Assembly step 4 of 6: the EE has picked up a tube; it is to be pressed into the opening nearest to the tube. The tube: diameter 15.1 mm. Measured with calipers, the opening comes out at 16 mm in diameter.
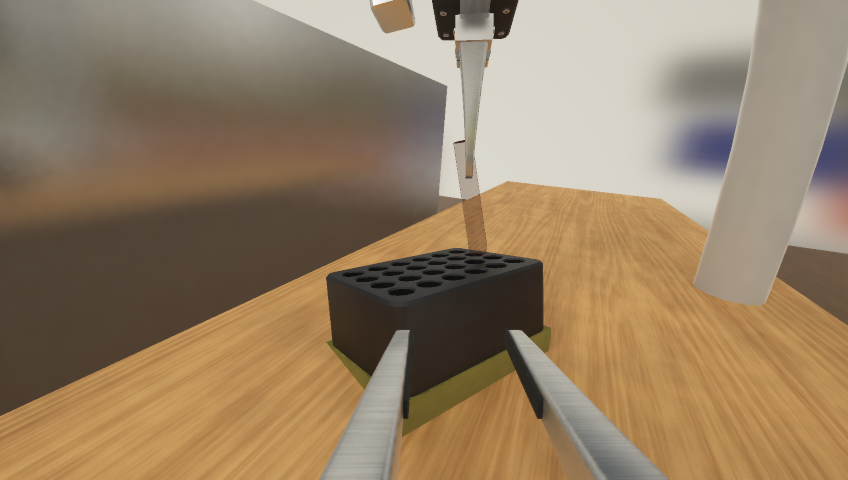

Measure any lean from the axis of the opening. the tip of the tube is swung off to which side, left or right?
right
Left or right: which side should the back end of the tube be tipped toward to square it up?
Right
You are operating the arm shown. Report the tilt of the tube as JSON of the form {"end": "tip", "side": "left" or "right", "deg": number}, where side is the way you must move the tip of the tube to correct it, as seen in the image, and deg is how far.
{"end": "tip", "side": "left", "deg": 6.2}
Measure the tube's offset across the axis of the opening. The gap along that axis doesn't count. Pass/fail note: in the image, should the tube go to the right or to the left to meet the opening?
To the left
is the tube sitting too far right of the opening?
yes
